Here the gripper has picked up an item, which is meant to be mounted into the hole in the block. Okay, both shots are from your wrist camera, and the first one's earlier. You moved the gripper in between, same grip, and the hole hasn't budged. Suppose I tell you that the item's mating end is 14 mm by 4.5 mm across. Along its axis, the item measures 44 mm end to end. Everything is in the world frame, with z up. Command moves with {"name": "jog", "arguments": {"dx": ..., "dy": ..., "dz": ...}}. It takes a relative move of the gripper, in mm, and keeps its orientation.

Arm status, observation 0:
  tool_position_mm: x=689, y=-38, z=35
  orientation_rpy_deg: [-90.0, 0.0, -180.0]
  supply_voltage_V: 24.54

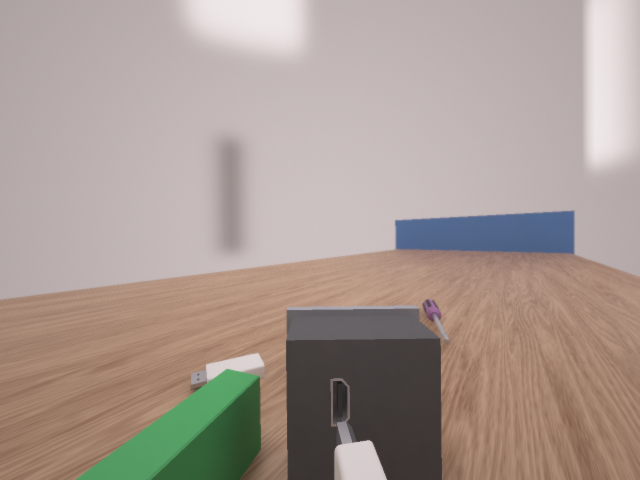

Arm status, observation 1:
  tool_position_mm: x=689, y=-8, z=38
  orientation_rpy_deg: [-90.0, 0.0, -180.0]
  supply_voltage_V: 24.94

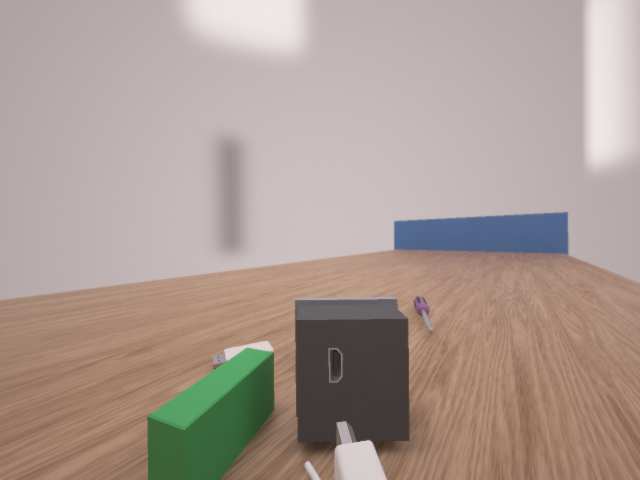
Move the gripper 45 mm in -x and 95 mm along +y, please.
{"name": "jog", "arguments": {"dx": -45, "dy": 95, "dz": 0}}
